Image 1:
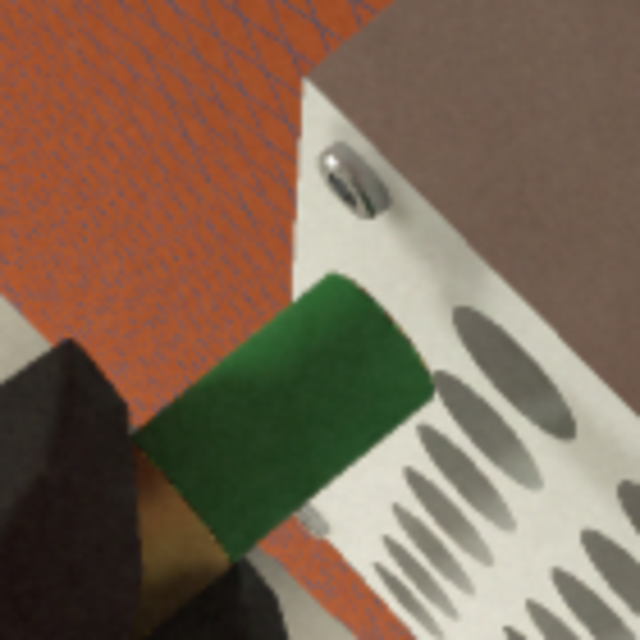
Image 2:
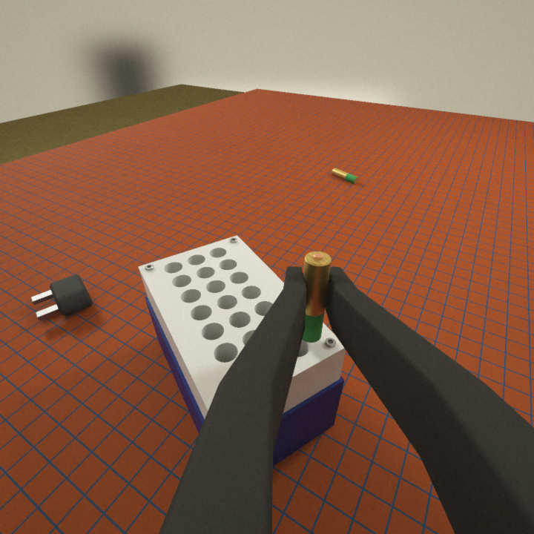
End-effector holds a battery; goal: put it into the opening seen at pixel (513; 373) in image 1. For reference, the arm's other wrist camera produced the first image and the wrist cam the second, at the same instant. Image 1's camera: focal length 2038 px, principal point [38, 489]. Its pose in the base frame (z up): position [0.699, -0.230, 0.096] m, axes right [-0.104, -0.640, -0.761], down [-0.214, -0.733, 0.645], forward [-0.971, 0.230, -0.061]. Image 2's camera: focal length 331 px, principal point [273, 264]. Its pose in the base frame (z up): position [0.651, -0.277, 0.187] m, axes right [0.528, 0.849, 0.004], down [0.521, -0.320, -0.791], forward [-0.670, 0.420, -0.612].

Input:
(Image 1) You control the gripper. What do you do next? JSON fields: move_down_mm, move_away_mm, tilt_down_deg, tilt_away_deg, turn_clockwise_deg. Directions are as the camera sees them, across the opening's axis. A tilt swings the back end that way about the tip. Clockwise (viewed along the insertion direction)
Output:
{"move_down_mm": 7.3, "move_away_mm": -1.3, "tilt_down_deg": 1, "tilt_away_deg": -2, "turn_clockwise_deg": 0}
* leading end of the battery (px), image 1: [384, 332]
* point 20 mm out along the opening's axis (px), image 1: [273, 579]
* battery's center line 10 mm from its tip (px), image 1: [263, 431]
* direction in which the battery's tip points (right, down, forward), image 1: [0.77, -0.63, 0.02]
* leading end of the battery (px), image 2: [310, 334]
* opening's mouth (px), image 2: [297, 347]
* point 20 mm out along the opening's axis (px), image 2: [299, 317]
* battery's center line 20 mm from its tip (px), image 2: [313, 303]
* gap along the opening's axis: 4.1 mm
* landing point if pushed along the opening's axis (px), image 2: [309, 340]
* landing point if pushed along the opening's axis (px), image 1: [432, 291]

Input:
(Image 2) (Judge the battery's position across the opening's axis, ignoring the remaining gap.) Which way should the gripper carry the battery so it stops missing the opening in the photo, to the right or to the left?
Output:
It should carry it to the left.

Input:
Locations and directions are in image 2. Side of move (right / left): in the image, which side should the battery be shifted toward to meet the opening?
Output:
Left

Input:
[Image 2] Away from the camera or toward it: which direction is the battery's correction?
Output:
Toward the camera.
